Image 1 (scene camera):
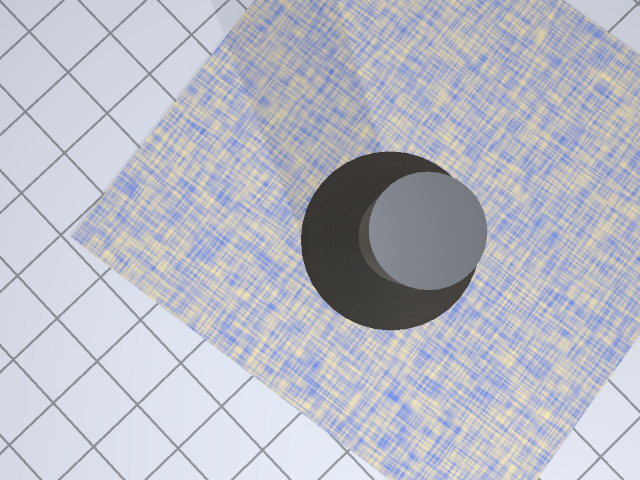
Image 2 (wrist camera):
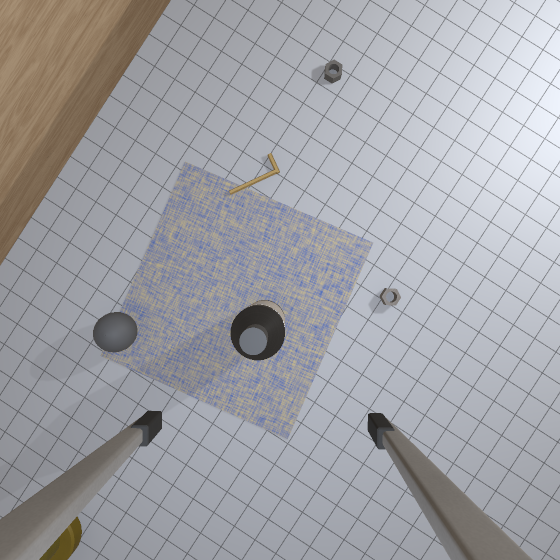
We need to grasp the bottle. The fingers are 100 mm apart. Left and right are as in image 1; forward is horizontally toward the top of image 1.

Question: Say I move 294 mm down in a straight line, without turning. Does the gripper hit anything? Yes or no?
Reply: Yes
